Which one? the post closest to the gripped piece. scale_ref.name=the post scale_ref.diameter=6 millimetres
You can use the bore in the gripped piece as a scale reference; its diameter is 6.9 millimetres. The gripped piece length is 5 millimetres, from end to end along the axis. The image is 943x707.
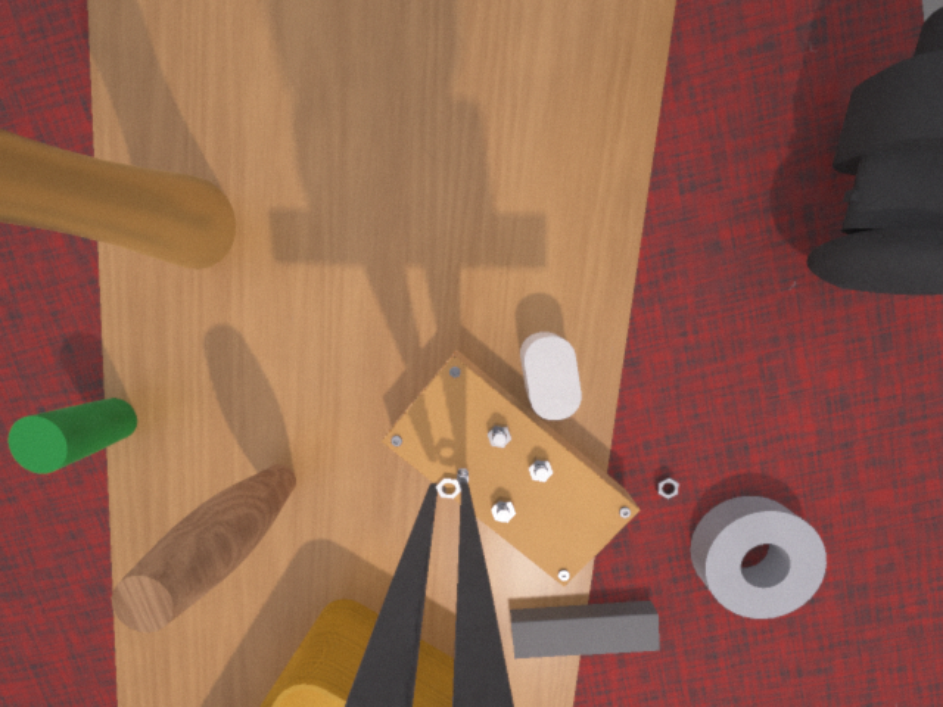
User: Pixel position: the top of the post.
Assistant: (461, 482)

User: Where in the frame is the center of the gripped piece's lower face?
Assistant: (449, 481)

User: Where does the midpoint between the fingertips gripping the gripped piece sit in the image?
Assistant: (449, 486)

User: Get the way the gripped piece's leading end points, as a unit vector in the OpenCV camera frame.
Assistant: [-0.02, -0.34, 0.94]

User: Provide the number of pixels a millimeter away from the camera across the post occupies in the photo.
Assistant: 2.1

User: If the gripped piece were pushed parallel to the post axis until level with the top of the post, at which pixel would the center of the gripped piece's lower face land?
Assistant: (449, 480)

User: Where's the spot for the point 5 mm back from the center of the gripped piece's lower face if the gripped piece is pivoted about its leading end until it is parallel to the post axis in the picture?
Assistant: (448, 486)

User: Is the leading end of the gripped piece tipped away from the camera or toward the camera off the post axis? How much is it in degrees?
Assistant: Hard to tell from this view: probably between 22° toward and 11° away. I'd look again from closer, or from another side.

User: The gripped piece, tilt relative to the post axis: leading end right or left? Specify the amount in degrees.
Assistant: Can't tell exactly from this view: probably between 23° left and 9° right. A closer look or another angle would help.

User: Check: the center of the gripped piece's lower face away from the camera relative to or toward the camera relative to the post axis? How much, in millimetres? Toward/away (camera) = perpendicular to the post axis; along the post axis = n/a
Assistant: 0 mm

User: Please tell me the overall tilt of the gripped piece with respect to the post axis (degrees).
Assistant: 12°

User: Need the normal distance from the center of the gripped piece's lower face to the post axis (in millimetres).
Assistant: 6 mm
